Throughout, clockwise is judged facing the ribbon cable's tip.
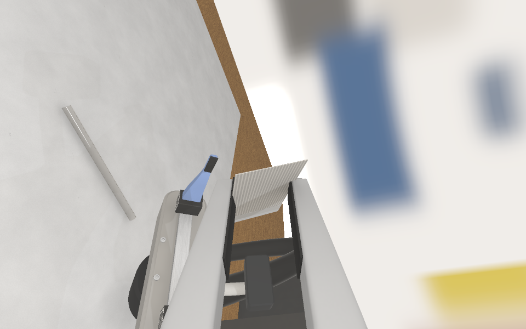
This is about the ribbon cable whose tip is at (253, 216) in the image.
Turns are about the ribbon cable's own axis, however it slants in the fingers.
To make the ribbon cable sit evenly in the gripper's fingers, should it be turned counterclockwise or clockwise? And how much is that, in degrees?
Counterclockwise, 18 degrees
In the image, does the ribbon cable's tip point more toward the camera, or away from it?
Away
